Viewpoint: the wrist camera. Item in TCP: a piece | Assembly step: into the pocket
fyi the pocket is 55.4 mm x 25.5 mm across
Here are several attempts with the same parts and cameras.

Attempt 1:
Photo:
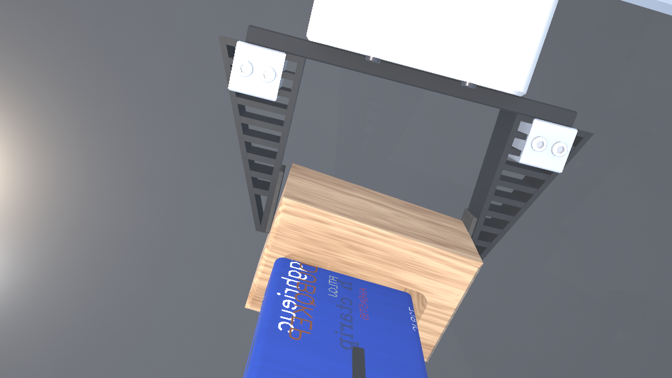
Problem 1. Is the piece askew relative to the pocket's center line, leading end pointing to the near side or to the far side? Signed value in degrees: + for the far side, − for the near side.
0.0
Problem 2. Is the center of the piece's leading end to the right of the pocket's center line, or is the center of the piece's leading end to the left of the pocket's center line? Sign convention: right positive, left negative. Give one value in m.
-0.0034
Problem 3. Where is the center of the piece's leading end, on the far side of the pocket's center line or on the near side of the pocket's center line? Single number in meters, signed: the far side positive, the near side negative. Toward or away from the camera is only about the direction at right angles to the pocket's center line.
-0.0039
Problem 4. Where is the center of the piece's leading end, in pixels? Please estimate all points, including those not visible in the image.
(337,296)
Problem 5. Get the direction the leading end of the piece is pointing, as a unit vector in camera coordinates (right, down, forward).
[0.02, -0.40, 0.92]

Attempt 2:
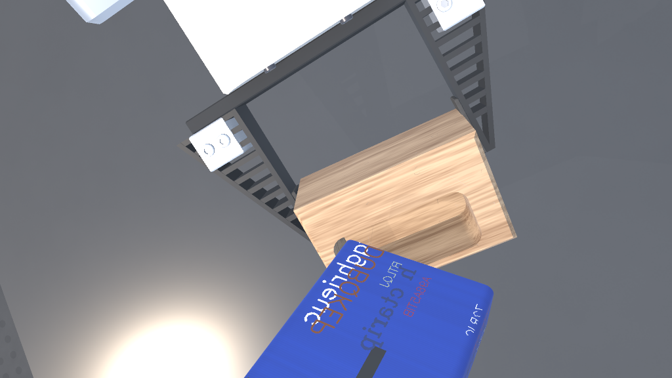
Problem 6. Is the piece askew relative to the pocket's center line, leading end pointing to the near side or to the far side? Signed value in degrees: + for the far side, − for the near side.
-6.3
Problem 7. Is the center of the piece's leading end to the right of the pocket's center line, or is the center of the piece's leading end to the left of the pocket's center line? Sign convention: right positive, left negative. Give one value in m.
-0.0004
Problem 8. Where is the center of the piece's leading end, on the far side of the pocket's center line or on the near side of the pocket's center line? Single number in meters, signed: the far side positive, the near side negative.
-0.0034
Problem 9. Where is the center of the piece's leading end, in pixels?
(414,281)
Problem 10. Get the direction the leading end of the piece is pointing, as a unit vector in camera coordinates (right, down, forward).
[0.48, -0.54, 0.69]

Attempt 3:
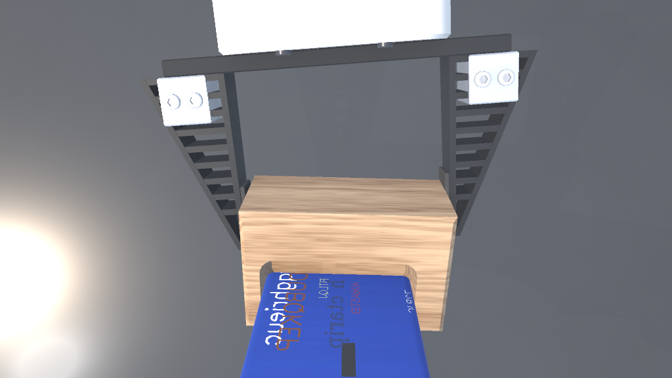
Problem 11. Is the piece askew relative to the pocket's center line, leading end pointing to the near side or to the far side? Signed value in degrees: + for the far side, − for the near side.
0.0
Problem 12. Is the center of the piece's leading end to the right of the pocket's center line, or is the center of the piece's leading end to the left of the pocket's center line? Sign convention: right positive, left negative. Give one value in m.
0.0000
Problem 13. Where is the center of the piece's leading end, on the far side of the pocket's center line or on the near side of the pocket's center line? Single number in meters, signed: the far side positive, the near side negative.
0.0000
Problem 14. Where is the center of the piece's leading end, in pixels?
(337,296)
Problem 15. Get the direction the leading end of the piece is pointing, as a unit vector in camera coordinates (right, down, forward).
[0.02, -0.40, 0.92]

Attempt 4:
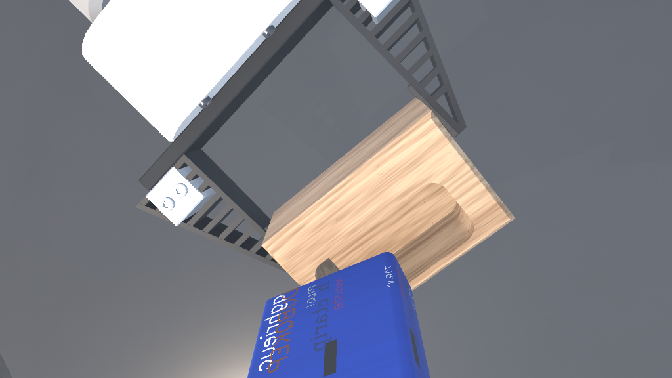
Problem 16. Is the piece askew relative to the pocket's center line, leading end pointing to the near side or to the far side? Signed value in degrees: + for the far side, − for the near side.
-5.2
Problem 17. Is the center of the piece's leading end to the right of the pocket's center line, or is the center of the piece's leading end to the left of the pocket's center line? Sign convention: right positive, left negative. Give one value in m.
-0.0206
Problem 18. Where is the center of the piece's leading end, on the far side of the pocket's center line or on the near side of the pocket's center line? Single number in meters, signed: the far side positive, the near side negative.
0.0144
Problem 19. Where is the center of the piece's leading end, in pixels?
(337,296)
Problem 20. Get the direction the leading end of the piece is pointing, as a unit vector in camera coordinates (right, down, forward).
[0.02, -0.40, 0.92]

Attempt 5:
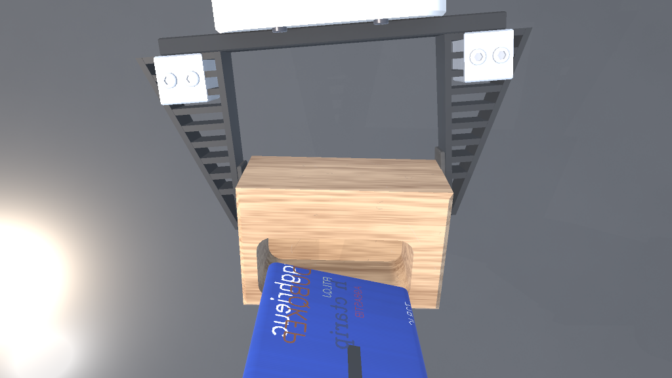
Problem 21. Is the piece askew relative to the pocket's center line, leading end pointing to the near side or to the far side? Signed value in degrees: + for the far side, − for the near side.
0.2
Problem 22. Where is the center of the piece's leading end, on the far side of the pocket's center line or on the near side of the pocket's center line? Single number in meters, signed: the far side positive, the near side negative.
0.0072
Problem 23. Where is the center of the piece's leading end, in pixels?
(334,297)
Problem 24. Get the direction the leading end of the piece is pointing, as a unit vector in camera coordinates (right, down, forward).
[0.00, -0.40, 0.92]

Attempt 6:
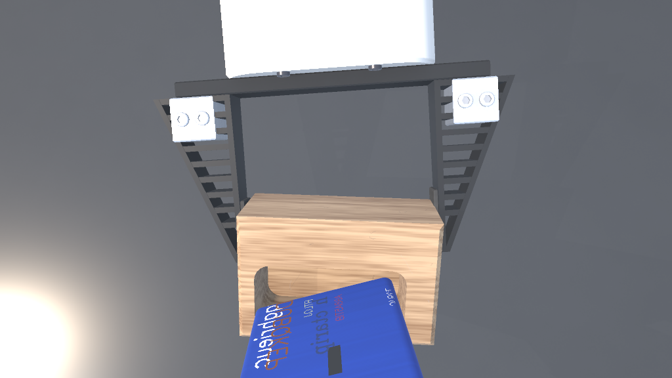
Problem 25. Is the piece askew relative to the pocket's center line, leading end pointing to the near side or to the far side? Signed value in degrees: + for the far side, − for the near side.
-0.3
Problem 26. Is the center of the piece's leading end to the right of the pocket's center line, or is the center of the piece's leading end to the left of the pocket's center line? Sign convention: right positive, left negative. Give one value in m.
0.0004
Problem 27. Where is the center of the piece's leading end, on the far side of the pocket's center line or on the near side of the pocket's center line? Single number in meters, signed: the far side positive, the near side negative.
0.0033
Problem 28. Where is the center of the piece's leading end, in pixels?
(328,316)
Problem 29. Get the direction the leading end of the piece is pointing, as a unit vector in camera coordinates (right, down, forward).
[-0.03, -0.26, 0.96]

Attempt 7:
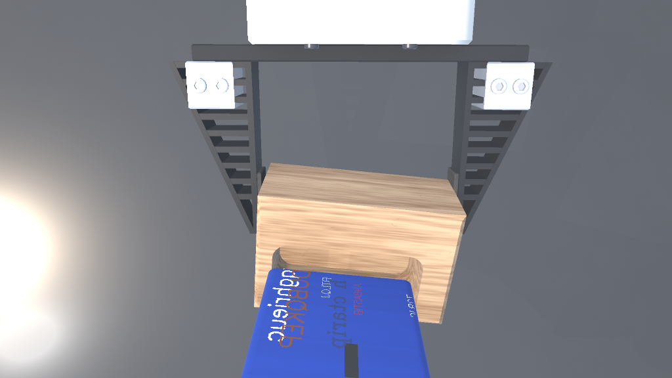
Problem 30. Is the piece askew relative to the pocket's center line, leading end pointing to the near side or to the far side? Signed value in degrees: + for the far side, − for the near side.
0.4
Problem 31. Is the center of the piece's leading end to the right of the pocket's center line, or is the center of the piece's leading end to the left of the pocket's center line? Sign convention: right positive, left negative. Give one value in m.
-0.0028
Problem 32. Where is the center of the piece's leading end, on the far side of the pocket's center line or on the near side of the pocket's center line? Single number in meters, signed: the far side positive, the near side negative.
-0.0002
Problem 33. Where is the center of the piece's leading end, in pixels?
(337,296)
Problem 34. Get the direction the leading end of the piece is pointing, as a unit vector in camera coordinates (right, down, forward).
[0.02, -0.40, 0.92]

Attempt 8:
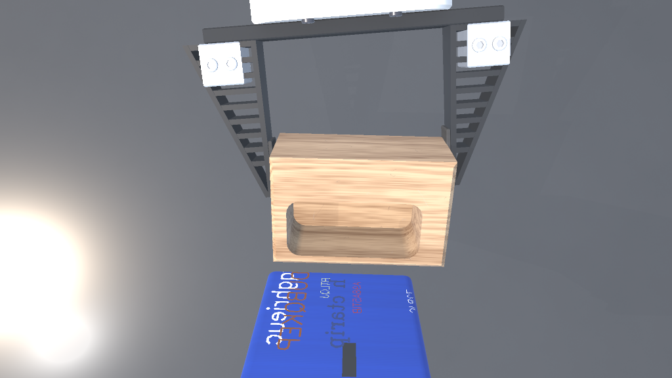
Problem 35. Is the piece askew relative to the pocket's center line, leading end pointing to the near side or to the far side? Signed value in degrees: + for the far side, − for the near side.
-0.2
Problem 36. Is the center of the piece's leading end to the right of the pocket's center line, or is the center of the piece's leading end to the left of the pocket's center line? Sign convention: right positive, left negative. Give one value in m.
-0.0053
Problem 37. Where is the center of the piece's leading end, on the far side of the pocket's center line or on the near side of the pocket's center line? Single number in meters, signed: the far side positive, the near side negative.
0.0069
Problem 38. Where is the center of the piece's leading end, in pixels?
(339,296)
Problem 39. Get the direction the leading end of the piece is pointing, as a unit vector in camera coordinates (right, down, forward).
[0.03, -0.40, 0.91]
